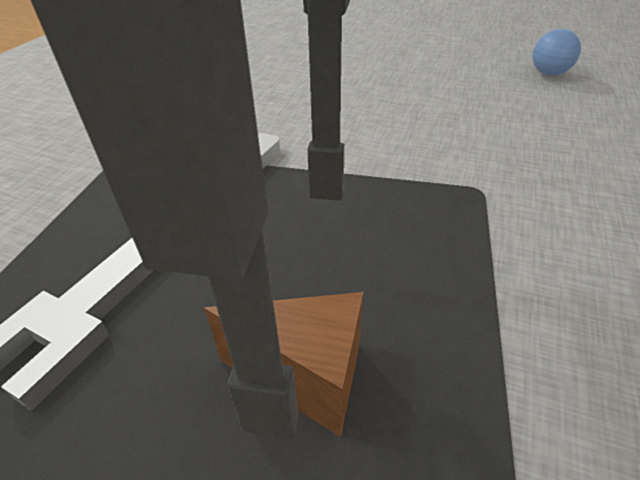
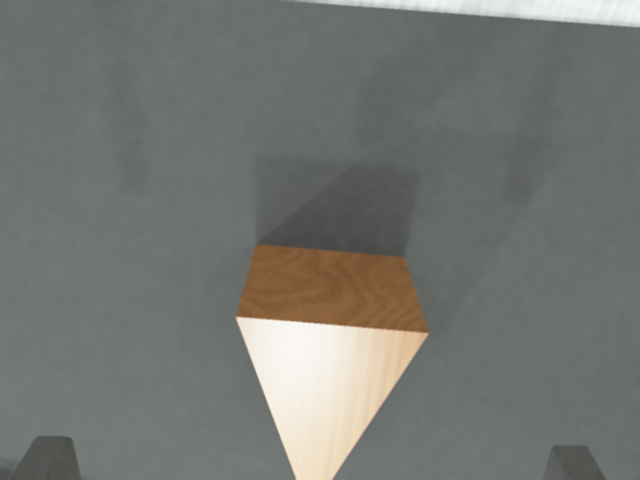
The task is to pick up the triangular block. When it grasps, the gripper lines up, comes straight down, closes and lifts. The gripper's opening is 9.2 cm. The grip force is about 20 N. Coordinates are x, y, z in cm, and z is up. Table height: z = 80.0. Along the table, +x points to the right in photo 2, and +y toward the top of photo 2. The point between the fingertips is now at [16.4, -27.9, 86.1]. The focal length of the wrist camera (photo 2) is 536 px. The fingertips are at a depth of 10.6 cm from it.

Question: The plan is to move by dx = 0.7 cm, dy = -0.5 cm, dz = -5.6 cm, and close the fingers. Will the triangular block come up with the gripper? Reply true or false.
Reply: true
